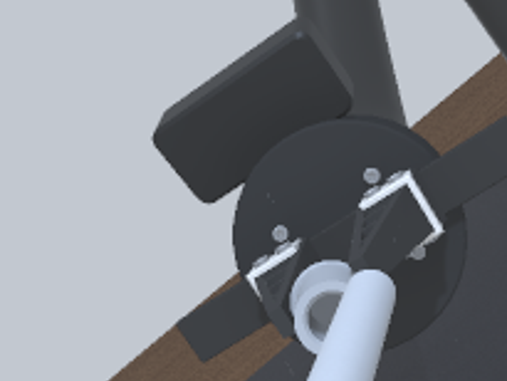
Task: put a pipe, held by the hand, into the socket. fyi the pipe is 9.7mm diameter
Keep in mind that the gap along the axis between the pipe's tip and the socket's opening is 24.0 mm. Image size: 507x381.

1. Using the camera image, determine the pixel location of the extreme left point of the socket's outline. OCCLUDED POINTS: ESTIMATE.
[307, 320]
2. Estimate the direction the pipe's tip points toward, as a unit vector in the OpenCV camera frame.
[0.09, -0.43, 0.90]
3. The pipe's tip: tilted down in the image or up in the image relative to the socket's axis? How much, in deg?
up, 11 degrees
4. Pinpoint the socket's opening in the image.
[332, 319]
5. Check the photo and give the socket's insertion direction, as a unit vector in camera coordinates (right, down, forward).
[-0.08, -0.25, 0.97]
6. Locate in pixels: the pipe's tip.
[371, 293]
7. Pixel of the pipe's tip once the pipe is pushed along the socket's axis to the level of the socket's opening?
[365, 277]
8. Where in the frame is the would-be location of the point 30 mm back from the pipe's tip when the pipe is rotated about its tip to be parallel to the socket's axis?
[379, 319]
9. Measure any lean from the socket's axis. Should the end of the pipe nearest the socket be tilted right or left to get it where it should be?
left
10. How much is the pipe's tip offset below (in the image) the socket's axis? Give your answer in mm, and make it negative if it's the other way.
-9.1
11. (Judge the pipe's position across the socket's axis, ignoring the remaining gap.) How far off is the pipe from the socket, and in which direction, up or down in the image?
9.1 mm up
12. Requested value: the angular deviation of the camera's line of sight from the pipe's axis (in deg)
21 degrees
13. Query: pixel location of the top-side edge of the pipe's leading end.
[370, 269]
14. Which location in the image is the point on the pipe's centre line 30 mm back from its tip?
[350, 353]
